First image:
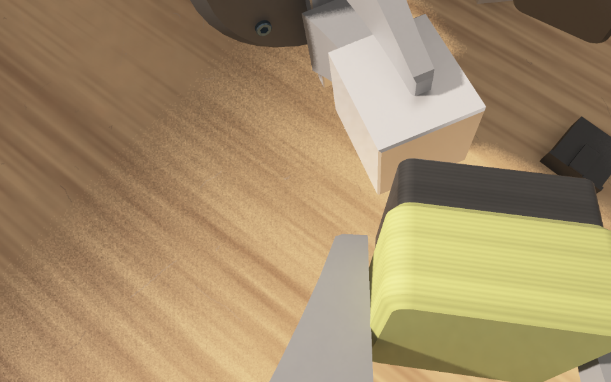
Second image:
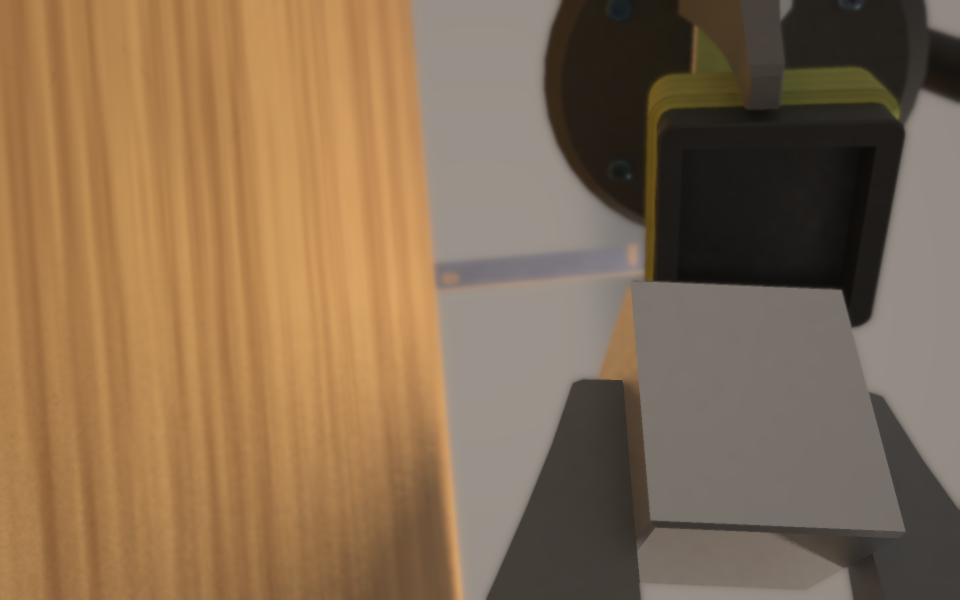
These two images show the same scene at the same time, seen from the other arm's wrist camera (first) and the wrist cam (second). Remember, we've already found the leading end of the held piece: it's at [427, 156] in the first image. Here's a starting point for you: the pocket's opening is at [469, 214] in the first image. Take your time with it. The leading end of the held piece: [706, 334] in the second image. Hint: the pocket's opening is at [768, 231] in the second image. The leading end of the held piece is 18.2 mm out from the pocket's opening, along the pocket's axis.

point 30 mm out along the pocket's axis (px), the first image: [462, 90]
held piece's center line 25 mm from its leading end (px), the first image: [378, 69]
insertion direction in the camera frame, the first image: [-0.13, 0.84, -0.53]
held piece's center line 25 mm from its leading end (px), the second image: [737, 548]
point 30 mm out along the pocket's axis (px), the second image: [803, 352]
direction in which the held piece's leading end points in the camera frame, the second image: [0.04, -0.84, 0.54]
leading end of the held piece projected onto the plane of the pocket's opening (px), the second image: [700, 267]
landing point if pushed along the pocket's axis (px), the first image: [427, 232]
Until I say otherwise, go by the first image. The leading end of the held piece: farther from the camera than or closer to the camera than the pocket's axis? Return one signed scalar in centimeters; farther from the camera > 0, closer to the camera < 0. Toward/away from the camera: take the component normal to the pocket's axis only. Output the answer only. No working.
0.68
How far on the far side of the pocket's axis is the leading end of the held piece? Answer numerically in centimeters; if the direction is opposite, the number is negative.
0.68
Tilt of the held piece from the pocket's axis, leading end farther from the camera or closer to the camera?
farther
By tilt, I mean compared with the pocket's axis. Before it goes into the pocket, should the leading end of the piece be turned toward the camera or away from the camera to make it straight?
toward
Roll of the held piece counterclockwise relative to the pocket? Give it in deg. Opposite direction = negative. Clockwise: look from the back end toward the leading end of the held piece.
-10
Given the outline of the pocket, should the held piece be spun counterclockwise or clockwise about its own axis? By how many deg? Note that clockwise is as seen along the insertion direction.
counterclockwise, 10°
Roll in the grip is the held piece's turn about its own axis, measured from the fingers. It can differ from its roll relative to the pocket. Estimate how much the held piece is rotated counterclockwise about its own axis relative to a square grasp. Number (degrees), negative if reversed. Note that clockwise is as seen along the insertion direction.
0
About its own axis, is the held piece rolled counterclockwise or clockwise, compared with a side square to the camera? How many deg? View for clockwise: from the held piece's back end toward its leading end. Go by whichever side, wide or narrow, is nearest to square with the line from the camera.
counterclockwise, 17°
